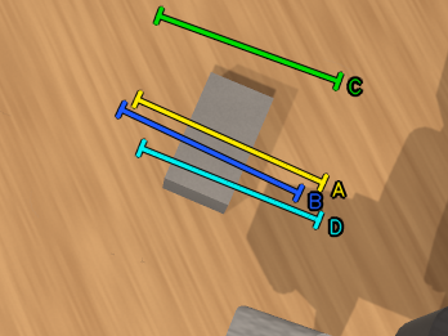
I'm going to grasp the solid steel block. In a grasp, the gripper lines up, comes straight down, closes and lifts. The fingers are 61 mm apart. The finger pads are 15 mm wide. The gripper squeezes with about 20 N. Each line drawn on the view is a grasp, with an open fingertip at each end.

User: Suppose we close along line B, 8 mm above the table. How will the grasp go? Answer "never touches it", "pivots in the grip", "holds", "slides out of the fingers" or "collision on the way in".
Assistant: holds
